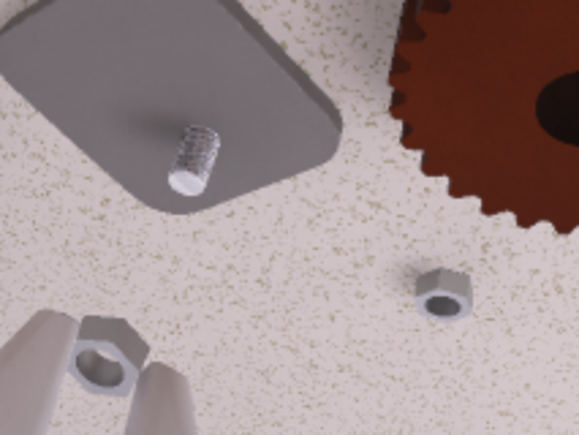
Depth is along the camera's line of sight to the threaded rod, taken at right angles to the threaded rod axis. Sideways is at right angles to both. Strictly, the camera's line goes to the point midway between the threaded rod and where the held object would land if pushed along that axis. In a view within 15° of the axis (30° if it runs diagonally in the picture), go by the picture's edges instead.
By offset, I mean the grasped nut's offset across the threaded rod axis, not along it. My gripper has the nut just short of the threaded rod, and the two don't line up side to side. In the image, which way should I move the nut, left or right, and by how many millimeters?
Right, 2 mm

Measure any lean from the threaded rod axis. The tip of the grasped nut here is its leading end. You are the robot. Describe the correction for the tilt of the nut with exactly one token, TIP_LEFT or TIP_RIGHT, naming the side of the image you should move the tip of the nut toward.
TIP_LEFT

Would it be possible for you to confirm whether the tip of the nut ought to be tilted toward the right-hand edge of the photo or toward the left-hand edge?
It ought to be tilted toward the left-hand edge.

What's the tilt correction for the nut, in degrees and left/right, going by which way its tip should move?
5° left

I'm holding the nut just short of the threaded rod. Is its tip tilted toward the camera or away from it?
Away from the camera.

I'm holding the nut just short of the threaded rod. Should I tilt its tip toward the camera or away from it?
Toward the camera.

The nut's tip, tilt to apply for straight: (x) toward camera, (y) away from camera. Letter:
x

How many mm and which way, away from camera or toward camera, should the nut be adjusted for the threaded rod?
4 mm away from the camera.

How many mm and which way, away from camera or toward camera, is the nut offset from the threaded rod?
4 mm toward the camera.

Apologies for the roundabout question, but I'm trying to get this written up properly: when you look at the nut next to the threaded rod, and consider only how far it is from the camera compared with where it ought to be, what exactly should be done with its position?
Move it farther from the camera
